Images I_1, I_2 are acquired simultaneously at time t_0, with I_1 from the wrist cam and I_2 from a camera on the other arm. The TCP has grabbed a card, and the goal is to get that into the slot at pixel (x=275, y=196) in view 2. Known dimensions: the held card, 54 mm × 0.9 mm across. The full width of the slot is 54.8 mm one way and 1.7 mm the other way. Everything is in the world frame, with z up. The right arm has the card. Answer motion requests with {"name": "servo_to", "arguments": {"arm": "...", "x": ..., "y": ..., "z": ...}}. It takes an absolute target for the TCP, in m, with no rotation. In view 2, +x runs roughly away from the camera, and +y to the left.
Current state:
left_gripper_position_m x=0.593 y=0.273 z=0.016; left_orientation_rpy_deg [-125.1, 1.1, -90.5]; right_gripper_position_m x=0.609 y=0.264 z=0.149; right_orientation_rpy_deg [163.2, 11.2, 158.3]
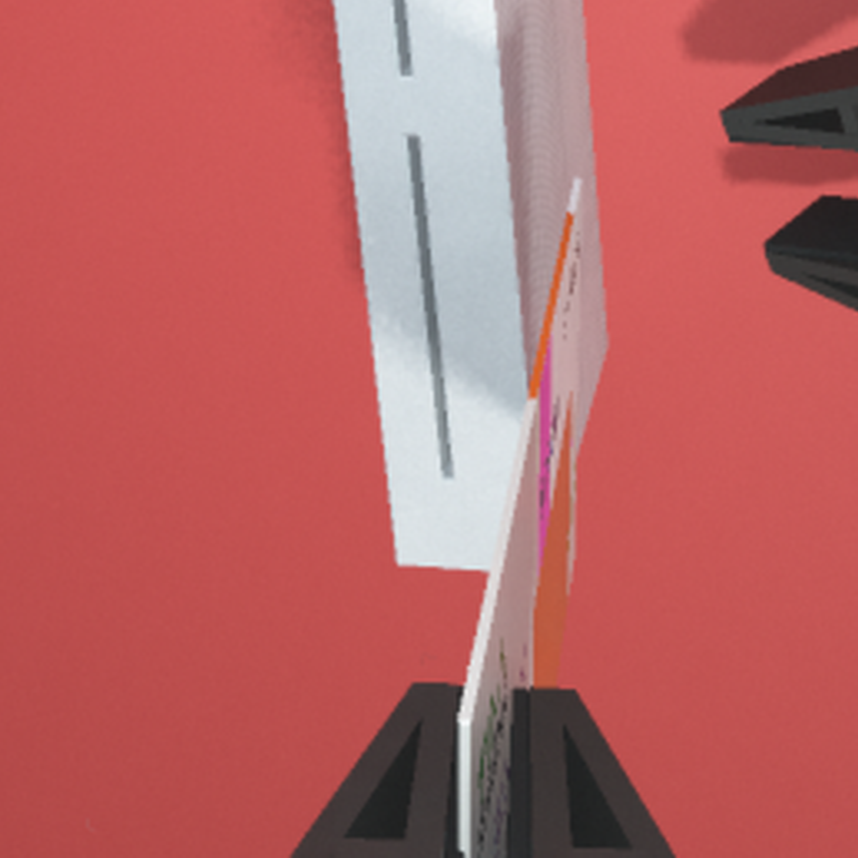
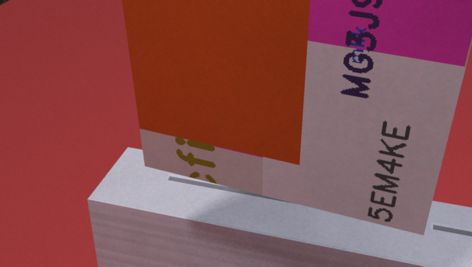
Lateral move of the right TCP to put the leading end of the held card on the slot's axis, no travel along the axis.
{"name": "servo_to", "arguments": {"arm": "right", "x": 0.635, "y": 0.262, "z": 0.149}}
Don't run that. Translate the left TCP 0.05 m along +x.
{"name": "servo_to", "arguments": {"arm": "left", "x": 0.643, "y": 0.273, "z": 0.016}}
